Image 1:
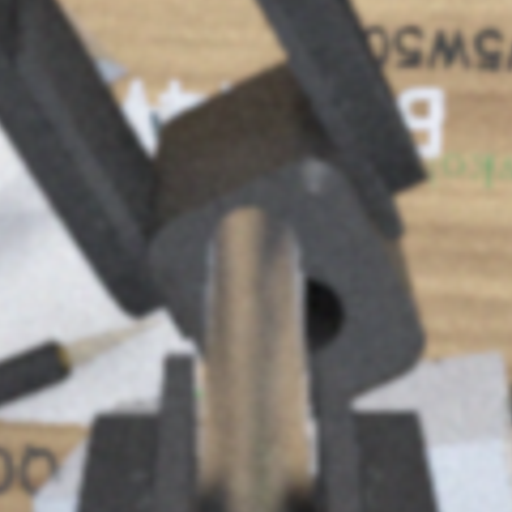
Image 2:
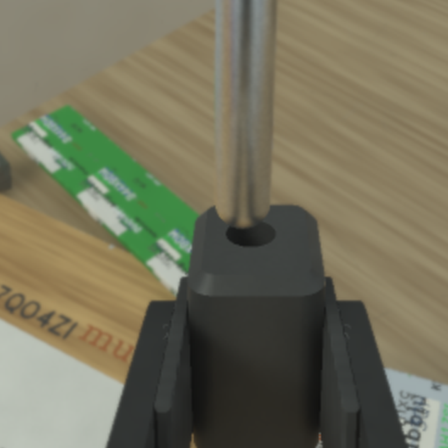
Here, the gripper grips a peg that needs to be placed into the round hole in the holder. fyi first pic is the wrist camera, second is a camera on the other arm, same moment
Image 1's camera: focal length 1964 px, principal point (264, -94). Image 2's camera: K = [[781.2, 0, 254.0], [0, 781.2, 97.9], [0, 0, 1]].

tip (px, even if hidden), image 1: (253, 235)
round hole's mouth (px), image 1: (303, 315)
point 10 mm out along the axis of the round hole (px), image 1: (309, 366)
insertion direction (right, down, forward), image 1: [-0.04, -0.23, 0.97]
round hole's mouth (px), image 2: (250, 233)
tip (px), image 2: (242, 224)
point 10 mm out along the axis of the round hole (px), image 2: (250, 174)
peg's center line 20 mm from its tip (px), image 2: (245, 84)
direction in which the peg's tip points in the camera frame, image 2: [-0.02, 0.92, 0.39]
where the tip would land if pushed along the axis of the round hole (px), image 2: (242, 282)
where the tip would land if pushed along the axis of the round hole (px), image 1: (250, 194)
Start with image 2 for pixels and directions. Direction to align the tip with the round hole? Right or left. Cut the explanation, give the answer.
right
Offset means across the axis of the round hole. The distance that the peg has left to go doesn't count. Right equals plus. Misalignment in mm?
-1.2 mm
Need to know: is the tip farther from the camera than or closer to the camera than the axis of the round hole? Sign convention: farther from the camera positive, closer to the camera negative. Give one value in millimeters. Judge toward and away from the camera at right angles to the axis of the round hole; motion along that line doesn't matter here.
-12.7
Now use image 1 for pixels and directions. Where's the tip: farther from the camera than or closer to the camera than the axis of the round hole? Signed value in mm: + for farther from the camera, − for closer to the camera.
-12.3
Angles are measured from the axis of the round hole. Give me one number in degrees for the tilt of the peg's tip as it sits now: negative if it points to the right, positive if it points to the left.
-2°
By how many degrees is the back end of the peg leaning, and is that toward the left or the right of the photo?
2°, toward the left.
